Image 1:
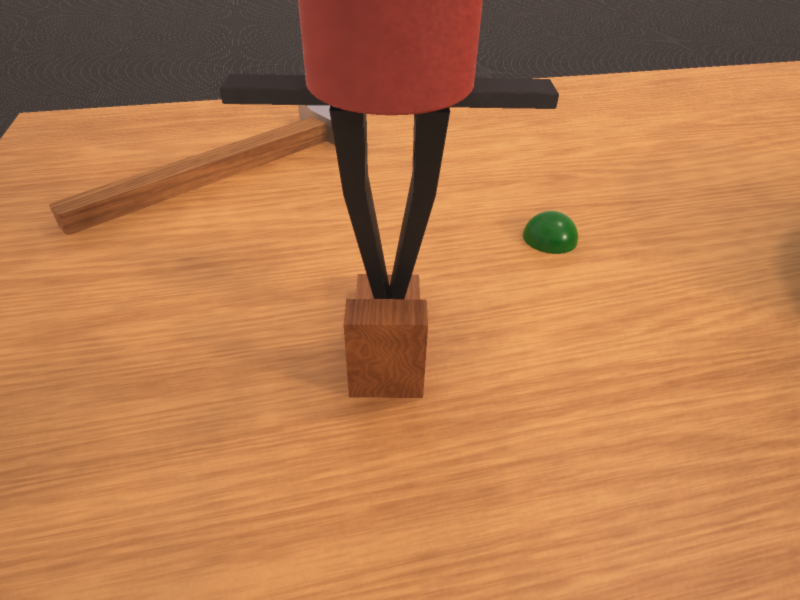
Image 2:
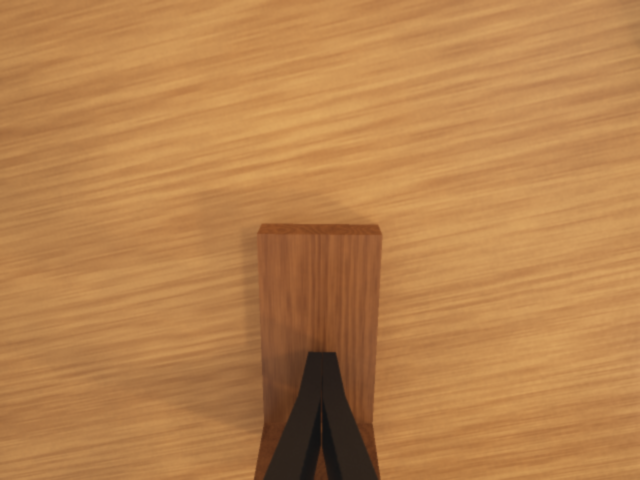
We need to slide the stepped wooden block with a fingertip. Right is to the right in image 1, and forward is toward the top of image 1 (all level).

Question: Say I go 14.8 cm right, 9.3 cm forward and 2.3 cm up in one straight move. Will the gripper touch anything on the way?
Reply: No.
